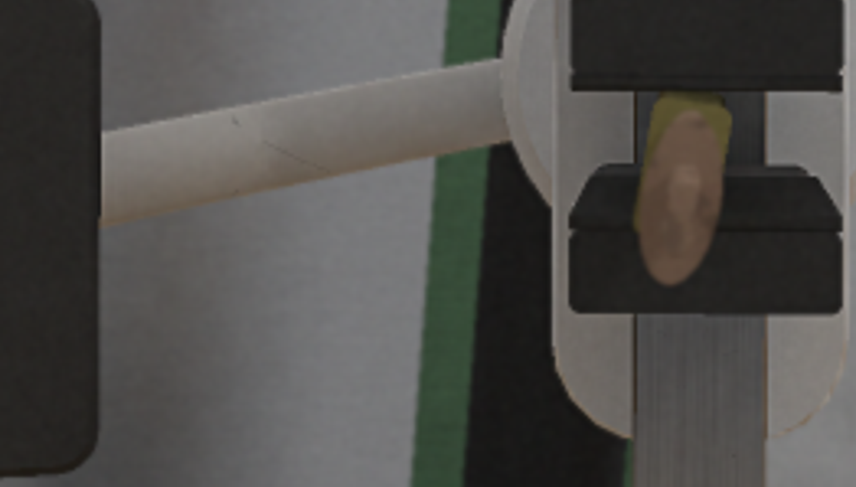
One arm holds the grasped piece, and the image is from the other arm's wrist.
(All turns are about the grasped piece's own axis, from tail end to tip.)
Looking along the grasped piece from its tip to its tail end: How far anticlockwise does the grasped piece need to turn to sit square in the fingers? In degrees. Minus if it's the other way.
10
